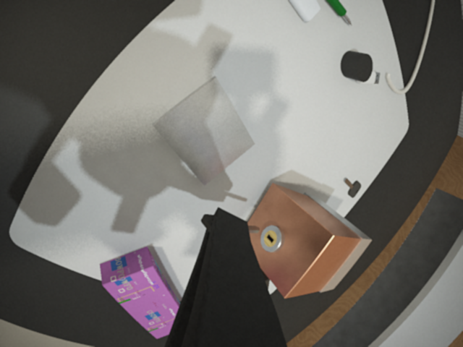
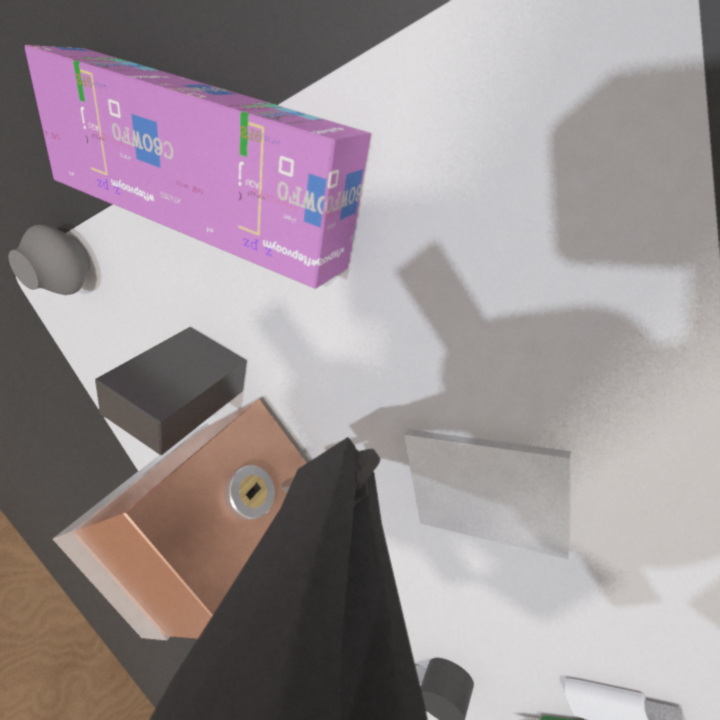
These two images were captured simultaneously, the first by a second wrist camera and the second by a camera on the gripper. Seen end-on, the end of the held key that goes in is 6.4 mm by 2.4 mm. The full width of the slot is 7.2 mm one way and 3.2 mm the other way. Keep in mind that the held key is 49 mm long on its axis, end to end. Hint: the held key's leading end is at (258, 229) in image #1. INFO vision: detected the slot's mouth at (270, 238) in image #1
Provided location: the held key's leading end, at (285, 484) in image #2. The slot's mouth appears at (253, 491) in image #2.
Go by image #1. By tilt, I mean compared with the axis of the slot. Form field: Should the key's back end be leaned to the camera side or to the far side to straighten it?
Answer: The back end should be leaned 8° to the far side.
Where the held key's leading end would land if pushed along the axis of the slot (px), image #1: (269, 230)
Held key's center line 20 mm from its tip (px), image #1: (240, 228)
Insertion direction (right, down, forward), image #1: [0.73, 0.28, 0.62]
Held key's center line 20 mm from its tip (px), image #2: (313, 480)
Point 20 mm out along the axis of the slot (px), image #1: (251, 236)
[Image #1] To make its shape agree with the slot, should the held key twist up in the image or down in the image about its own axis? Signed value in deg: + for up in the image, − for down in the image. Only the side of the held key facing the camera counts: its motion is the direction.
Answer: 0
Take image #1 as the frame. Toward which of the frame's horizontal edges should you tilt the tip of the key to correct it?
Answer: Toward the bottom edge
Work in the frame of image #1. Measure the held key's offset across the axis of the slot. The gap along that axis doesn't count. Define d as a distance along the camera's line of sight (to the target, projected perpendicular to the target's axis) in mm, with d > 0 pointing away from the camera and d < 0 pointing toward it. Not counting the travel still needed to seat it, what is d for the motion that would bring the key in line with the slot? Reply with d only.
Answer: -2.1
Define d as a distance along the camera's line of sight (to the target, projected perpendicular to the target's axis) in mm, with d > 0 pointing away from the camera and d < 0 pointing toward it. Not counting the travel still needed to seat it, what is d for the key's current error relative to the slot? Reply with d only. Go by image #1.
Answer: 2.1
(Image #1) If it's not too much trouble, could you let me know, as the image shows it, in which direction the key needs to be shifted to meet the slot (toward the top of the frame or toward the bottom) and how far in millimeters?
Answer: Toward the bottom of the frame, 5.7 mm
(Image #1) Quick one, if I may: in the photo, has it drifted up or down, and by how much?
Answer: Up, 5.7 mm
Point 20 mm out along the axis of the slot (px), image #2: (283, 481)
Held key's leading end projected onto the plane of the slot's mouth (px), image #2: (266, 490)
